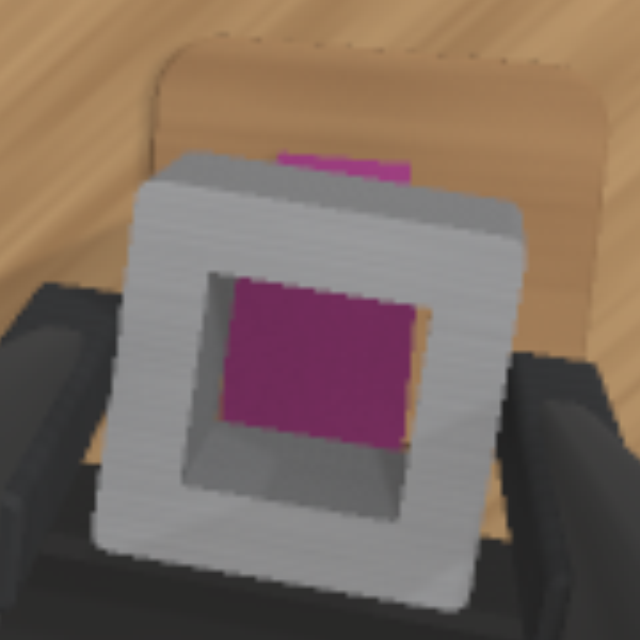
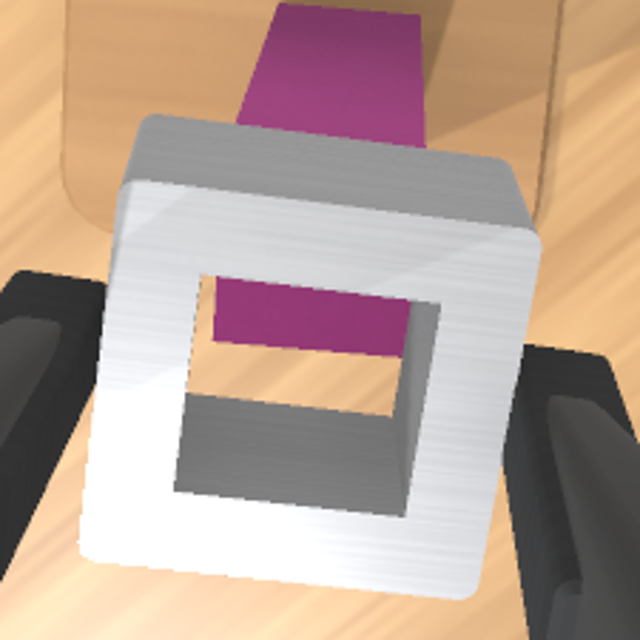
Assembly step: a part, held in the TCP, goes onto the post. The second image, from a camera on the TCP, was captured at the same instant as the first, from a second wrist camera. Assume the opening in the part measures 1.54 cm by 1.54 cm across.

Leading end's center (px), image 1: (326, 342)
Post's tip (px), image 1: (318, 359)
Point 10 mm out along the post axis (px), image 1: (312, 397)
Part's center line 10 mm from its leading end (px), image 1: (312, 378)
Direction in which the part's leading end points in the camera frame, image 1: [0.07, -0.14, 0.99]
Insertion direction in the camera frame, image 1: [0.01, -0.16, 0.99]
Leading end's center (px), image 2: (303, 309)
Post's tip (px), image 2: (317, 257)
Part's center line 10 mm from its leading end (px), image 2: (304, 366)
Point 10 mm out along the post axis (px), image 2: (310, 307)
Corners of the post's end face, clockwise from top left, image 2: (224, 153), (426, 170), (408, 358), (212, 341)
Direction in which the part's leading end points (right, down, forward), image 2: [-0.04, -0.29, 0.96]
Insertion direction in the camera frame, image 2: [0.02, -0.28, 0.96]
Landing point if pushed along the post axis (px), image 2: (307, 289)
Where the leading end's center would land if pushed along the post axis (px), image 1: (328, 329)
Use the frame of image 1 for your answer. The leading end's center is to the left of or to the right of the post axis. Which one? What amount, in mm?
0.5 mm right
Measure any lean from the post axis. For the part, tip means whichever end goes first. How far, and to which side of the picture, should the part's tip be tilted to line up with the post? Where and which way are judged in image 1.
4° to the left
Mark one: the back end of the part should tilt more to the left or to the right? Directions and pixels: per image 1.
right
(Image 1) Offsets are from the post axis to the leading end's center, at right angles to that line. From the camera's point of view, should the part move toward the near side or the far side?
Toward the far side.
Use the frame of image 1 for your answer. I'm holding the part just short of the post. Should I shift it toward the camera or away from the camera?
I should shift it away from the camera.
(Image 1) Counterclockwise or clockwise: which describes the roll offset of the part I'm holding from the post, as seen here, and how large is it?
Clockwise, 4°.
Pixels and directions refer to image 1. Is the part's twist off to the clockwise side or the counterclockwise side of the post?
clockwise
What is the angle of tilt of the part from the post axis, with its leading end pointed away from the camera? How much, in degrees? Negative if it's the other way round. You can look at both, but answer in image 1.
0
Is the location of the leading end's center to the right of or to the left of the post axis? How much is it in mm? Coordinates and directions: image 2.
0.5 mm left
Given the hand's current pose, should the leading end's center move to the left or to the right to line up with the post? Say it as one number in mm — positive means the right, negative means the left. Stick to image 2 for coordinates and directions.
0.5
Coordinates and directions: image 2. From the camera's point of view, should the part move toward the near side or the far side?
Toward the near side.
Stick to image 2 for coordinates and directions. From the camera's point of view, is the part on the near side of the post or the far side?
The far side.
